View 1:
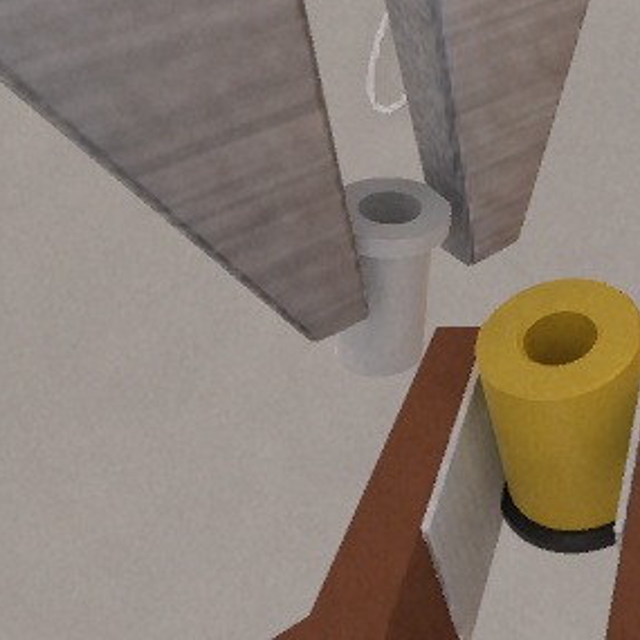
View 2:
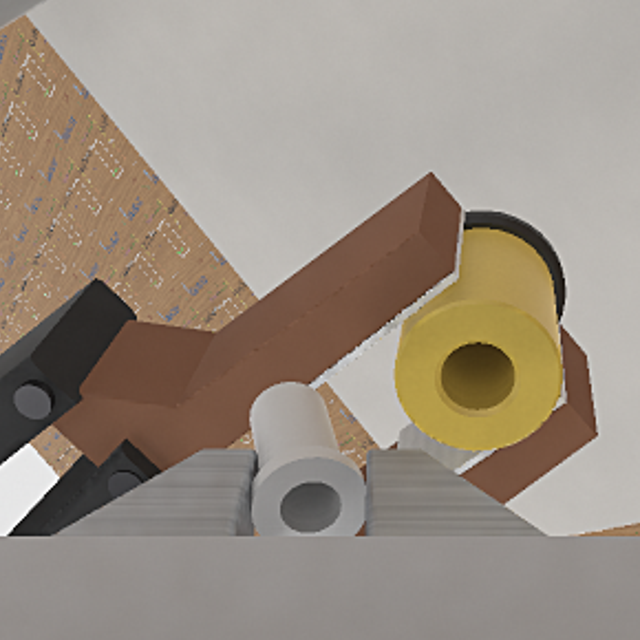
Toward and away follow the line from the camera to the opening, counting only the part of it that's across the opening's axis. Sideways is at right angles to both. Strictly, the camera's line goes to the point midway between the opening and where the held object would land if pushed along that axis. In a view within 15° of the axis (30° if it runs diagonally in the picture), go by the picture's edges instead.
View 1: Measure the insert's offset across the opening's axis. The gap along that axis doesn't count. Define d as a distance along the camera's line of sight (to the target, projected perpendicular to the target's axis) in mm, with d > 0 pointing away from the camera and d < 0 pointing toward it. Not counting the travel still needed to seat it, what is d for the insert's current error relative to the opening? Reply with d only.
-7.3
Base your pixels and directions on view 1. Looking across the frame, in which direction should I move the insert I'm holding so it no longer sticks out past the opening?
To the right.
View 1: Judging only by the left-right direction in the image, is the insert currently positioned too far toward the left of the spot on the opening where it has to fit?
Yes
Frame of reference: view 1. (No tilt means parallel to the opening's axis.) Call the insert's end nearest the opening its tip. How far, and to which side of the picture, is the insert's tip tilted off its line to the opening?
15.3° to the left
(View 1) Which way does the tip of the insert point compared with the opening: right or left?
Left
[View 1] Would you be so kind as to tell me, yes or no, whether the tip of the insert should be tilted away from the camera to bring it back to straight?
Yes
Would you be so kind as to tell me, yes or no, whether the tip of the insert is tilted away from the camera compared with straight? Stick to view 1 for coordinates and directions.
No
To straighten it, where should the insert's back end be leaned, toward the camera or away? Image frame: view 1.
It should be leaned toward the camera.
